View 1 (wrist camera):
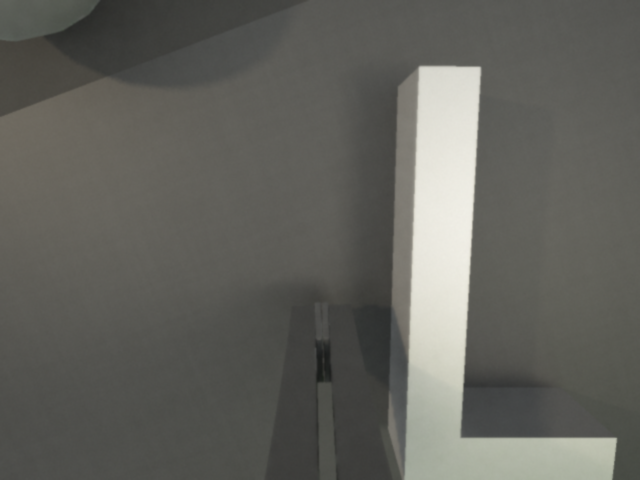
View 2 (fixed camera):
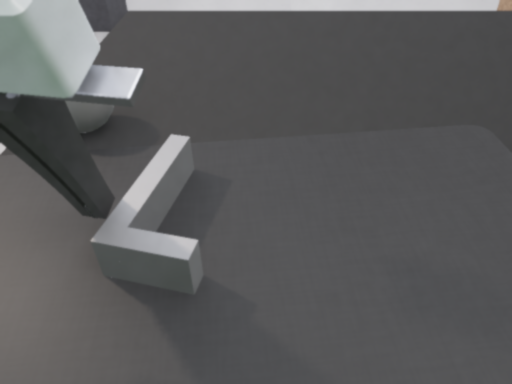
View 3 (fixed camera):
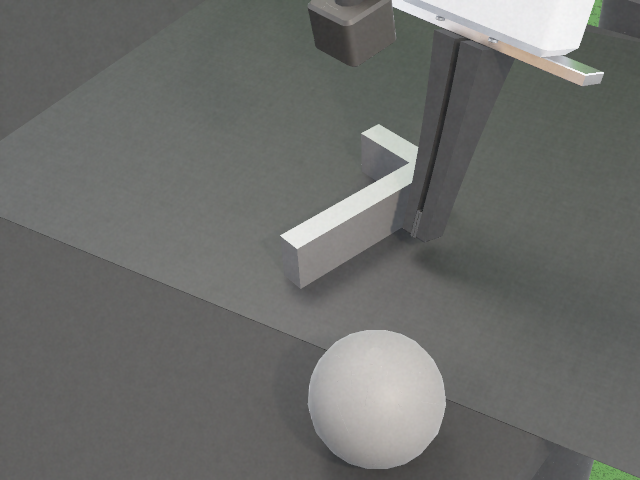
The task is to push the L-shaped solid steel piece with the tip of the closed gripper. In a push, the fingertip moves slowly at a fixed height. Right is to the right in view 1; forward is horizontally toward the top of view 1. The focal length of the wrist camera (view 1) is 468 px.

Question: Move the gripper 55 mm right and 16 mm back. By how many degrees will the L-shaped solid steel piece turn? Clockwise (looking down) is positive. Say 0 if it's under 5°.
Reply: -19

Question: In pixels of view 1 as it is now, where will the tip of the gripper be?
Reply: [501, 371]

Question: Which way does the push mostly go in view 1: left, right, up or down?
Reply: right

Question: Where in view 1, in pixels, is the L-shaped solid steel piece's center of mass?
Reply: [451, 323]

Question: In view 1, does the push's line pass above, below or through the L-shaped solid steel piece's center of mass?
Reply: Below it
